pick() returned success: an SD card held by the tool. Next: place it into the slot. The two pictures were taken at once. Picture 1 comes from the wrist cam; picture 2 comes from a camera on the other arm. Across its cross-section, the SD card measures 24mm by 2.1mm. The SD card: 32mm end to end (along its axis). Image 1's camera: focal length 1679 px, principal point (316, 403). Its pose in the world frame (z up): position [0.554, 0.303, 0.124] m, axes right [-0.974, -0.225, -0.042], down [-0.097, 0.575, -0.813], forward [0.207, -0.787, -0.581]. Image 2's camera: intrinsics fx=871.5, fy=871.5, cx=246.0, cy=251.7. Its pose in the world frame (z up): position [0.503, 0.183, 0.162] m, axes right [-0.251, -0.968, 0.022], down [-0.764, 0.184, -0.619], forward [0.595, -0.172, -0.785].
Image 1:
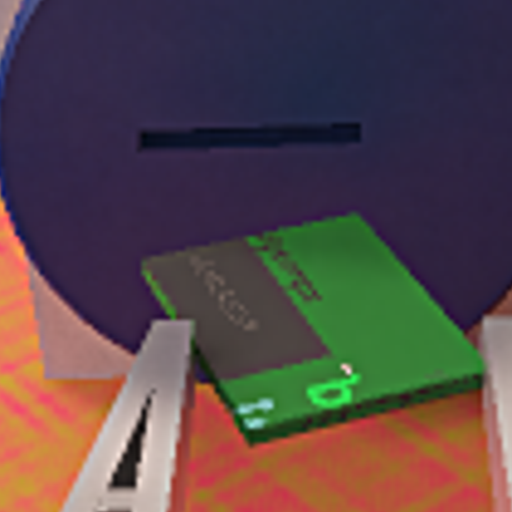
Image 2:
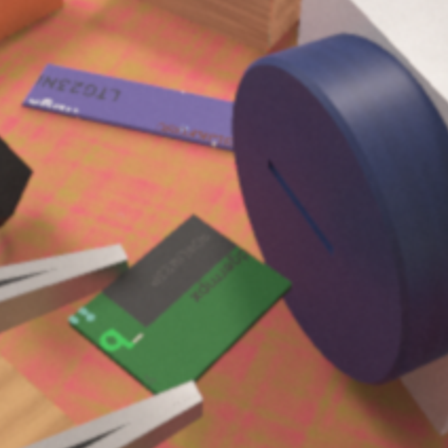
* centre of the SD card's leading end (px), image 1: (251, 243)
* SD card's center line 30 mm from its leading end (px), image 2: (125, 355)
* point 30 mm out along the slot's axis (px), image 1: (237, 283)
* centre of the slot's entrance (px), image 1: (250, 137)
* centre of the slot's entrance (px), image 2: (299, 205)
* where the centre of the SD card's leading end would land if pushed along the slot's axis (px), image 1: (255, 189)
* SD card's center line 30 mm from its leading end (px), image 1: (364, 396)
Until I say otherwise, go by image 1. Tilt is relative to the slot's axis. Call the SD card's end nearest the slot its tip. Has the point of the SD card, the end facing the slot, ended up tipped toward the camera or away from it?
Away from it
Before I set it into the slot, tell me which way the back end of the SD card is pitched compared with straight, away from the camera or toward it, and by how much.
Toward the camera by 3°
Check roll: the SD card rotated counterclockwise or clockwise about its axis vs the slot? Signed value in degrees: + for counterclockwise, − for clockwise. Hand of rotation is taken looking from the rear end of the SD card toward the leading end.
-2
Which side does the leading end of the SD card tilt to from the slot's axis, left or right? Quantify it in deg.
left, 22°
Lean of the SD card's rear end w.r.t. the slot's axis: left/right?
right
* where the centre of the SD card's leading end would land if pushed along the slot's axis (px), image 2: (297, 228)
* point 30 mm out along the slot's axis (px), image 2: (148, 262)
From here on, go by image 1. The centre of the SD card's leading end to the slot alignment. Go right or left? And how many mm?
left, 1.1 mm
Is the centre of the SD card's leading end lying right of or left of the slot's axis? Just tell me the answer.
right
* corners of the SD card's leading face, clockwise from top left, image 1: (141, 258), (356, 212), (356, 229), (143, 276)
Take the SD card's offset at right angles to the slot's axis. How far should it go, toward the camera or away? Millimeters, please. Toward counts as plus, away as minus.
+6.2 mm
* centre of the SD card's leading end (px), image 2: (241, 250)
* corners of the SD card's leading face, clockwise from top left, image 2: (193, 212), (292, 282), (291, 289), (193, 219)
